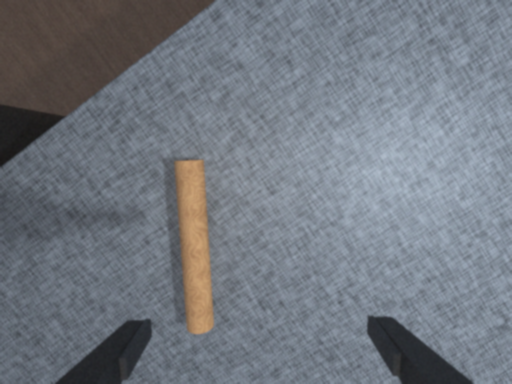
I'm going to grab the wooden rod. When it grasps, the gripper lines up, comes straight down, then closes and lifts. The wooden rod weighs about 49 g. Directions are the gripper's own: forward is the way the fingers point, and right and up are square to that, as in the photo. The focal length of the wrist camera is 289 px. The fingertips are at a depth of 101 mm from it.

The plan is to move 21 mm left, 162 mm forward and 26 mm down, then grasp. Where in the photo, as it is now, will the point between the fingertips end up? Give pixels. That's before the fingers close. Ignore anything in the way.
(234, 246)

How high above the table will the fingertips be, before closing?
13 mm

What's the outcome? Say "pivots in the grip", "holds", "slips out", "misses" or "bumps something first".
bumps something first
